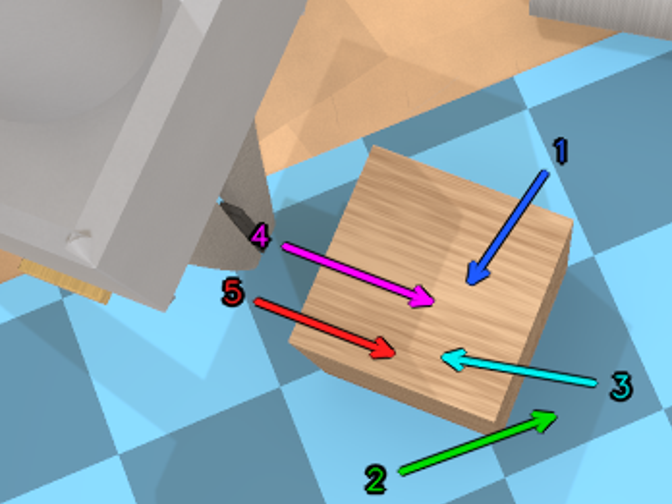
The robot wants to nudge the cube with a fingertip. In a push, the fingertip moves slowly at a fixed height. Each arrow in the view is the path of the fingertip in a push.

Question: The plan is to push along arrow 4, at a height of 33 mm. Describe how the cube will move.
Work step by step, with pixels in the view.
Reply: The push goes from (285, 246) to (429, 301).
In the view, it goes mostly right.
The center of mass is at (440, 302).
The push's line passes through the center of mass.
Pushing right, through the center of mass, slides it with almost no turn.
Answer: It slides along with almost no turn.
